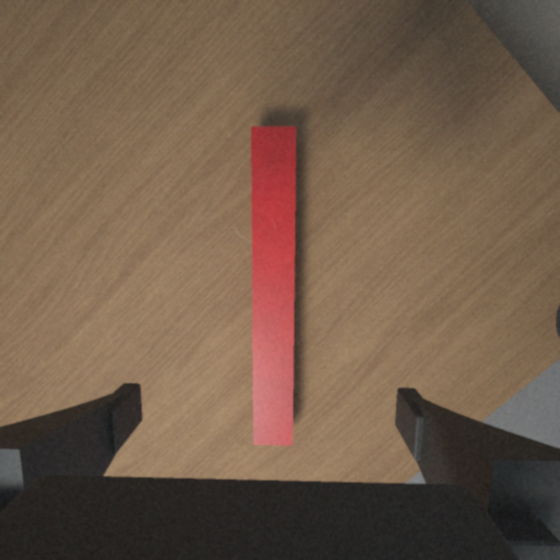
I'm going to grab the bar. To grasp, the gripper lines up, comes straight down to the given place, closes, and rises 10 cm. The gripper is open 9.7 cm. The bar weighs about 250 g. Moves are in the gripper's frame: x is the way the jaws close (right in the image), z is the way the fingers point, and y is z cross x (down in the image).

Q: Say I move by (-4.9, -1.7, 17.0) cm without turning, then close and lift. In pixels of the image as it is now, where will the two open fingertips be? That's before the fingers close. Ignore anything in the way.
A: (173, 285) and (279, 286)

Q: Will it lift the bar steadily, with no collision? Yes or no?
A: No
